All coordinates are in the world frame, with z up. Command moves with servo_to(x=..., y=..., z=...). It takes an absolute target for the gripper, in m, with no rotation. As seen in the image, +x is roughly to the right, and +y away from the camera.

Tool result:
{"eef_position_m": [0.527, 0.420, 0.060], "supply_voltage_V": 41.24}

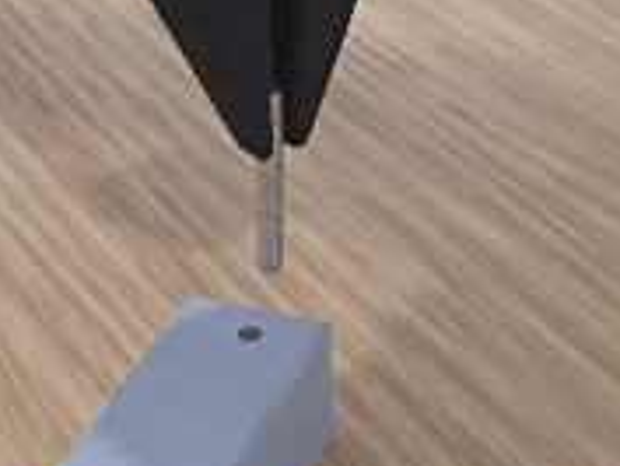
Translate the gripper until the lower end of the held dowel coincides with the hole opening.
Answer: servo_to(x=0.523, y=0.418, z=0.049)

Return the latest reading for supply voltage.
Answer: 41.24 V

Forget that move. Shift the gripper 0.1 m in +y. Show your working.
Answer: Now at [0.527, 0.420, 0.060]
Move by [0.000, 0.100, 0.000]
x: 0.527 + 0.000 = 0.527
y: 0.420 + 0.100 = 0.520
z: 0.060 + 0.000 = 0.060
=> servo_to(x=0.527, y=0.520, z=0.060)
